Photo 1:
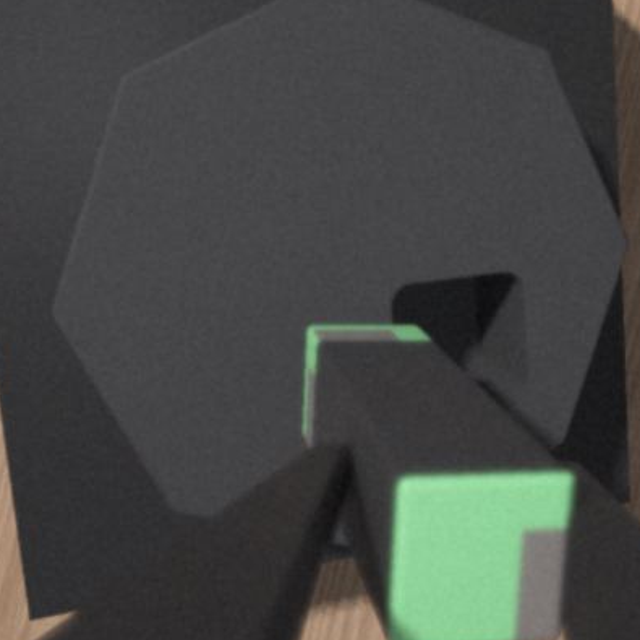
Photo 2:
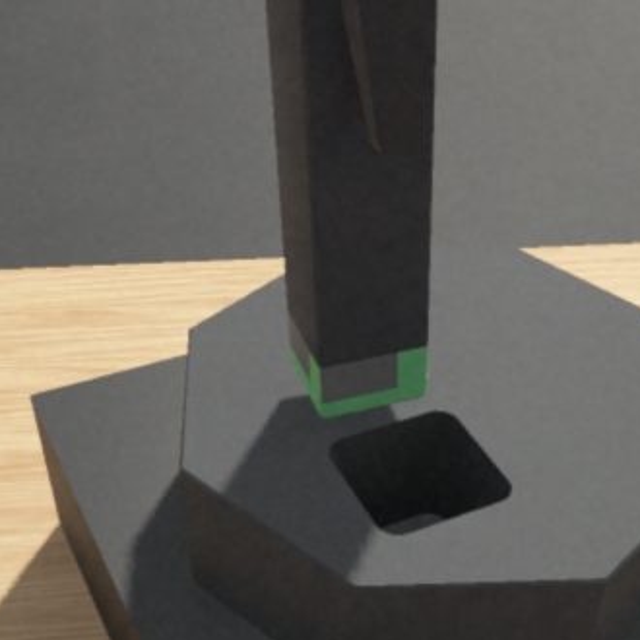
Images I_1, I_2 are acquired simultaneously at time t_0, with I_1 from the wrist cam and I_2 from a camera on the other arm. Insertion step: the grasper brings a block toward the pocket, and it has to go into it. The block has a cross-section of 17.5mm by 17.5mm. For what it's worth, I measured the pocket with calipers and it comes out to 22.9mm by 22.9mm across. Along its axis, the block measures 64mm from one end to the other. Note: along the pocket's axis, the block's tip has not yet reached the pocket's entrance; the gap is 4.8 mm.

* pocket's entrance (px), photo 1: [461, 346]
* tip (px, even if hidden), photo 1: [360, 379]
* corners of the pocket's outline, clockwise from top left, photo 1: [389, 286], [522, 269], [529, 402], [399, 423]
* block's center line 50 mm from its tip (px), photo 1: [446, 509]
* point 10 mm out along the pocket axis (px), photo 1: [483, 360]
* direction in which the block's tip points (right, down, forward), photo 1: [-0.23, -0.17, 0.96]
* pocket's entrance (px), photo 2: [419, 469]
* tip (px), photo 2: [357, 379]
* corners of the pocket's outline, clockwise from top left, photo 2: [320, 444], [447, 406], [520, 495], [386, 541]
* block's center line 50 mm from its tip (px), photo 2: [350, 68]
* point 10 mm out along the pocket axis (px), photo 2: [423, 420]
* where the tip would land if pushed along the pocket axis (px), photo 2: [356, 402]
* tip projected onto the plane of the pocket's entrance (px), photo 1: [353, 372]
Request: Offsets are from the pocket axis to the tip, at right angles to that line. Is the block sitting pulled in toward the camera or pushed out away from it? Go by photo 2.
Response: Pushed out away from the camera, 15.3 mm.
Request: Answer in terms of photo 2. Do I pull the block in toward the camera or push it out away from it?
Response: Pull it in toward the camera, 15.3 mm.
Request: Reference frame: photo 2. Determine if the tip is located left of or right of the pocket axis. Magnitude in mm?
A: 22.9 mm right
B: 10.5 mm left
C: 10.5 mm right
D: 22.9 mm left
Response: B
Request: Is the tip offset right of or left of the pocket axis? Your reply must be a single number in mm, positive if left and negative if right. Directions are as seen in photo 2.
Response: 10.5
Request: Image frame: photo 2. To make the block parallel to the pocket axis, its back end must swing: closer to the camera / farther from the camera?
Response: closer
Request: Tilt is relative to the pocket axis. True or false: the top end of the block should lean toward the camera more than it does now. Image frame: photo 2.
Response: True
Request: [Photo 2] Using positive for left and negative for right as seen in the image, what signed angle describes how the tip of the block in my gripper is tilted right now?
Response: -3°
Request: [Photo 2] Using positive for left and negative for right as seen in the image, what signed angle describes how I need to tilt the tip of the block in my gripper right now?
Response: 3°
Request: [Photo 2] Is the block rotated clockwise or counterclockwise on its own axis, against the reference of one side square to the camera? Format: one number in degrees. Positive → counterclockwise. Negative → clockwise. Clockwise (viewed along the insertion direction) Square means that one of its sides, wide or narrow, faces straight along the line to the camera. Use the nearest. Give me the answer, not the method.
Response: 18
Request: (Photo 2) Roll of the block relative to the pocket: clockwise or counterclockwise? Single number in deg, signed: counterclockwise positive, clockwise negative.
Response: -7
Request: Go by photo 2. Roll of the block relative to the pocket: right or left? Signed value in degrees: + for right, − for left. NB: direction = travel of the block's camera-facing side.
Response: -7
